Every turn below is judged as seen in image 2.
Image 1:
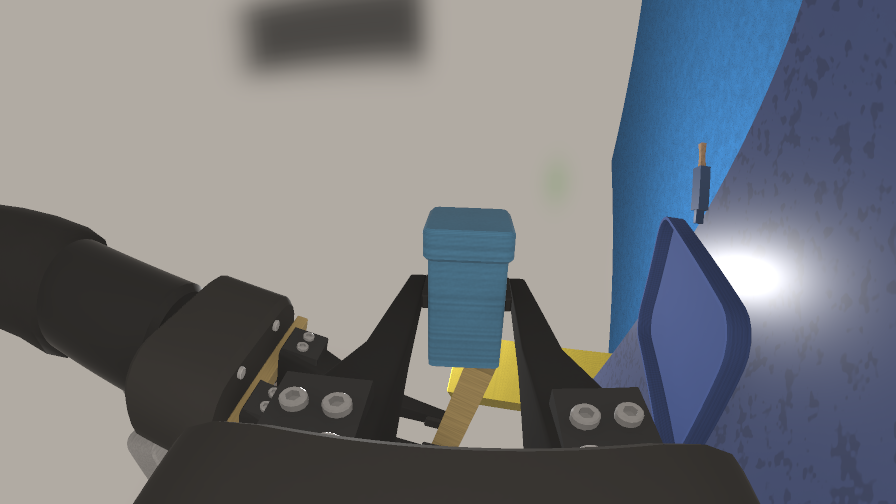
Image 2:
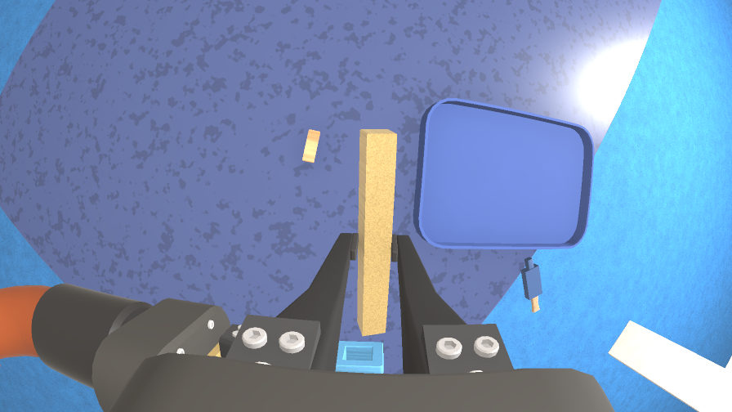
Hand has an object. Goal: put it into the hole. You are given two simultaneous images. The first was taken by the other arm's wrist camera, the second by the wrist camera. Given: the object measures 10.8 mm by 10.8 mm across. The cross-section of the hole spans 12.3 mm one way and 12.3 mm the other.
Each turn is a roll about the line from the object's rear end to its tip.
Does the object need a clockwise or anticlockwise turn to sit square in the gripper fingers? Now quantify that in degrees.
16° clockwise
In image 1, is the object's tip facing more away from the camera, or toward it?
Toward
